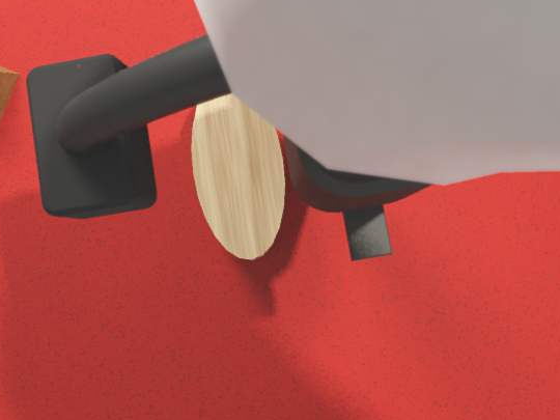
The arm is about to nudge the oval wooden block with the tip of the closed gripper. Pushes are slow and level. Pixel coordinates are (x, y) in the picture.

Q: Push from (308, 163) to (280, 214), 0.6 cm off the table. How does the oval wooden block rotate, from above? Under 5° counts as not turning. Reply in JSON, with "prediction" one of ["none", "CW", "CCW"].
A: {"prediction": "CW"}
